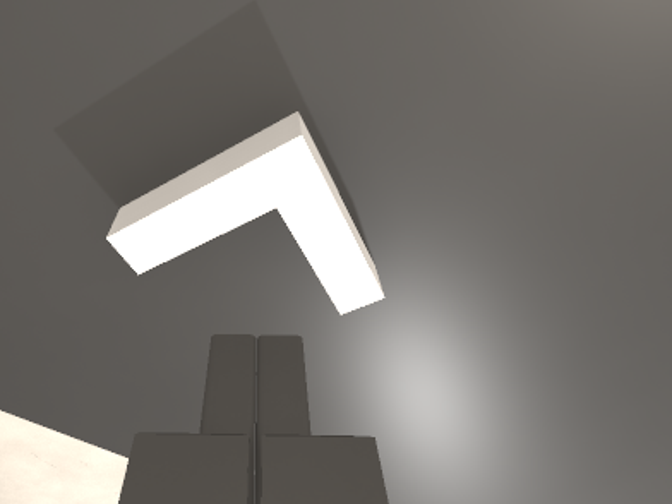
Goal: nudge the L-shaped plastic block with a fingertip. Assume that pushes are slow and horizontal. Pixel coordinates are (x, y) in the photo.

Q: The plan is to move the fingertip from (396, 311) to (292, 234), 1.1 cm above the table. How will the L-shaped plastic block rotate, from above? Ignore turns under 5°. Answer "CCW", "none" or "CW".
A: none

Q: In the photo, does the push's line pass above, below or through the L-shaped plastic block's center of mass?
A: Through it

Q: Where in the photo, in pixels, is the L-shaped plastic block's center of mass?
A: (264, 215)
